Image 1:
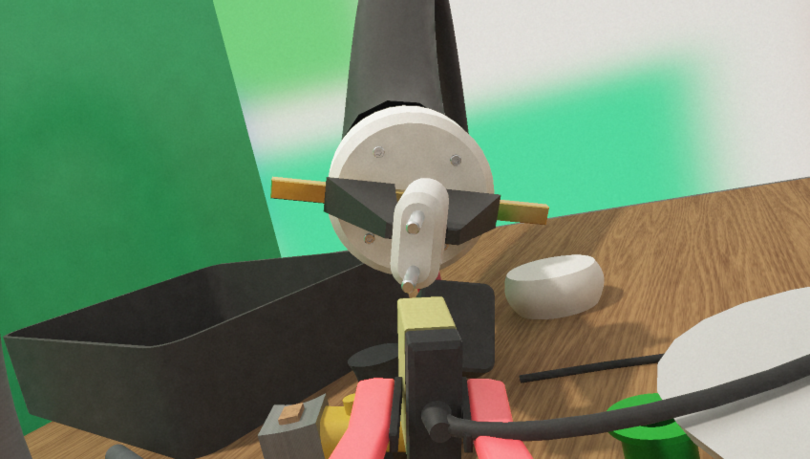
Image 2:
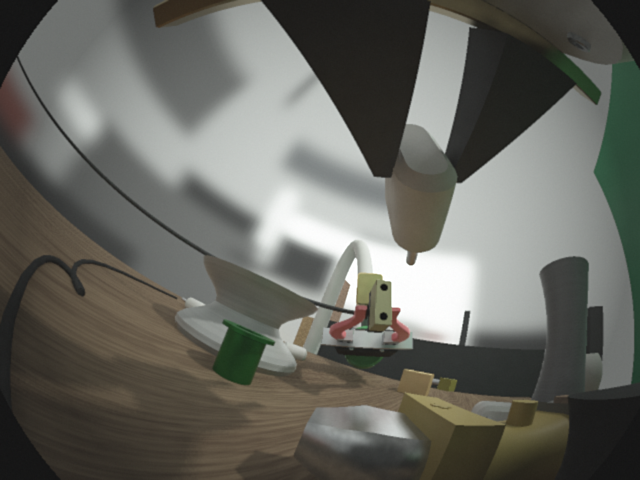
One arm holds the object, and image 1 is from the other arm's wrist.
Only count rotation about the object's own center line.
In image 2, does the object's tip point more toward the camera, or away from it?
Away

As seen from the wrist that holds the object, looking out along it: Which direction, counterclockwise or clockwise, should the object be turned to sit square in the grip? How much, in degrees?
2.5° counterclockwise

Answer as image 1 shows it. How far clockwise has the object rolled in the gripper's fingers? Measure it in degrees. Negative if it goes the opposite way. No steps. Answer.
-2.5
